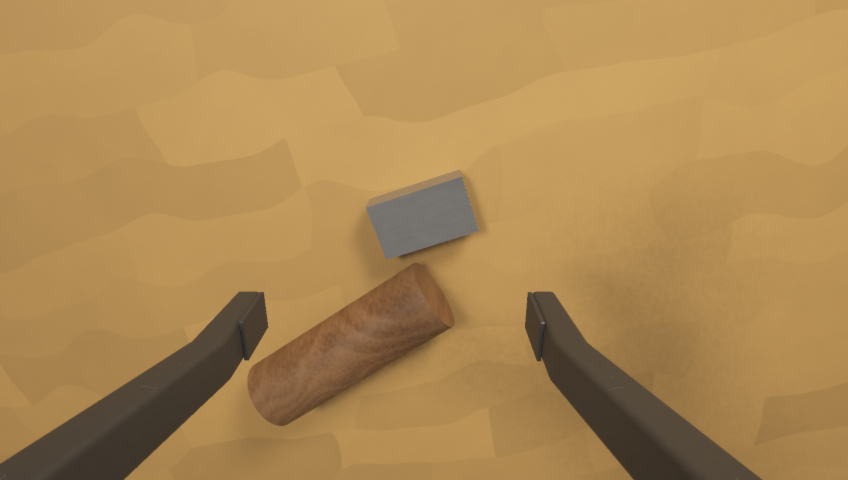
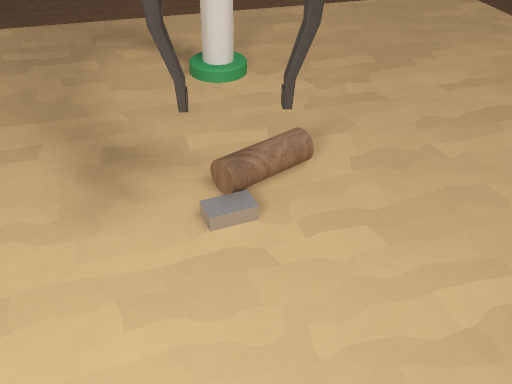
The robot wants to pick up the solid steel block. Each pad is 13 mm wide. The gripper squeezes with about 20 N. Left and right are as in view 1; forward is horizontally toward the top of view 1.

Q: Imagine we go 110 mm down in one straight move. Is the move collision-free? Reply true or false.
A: true
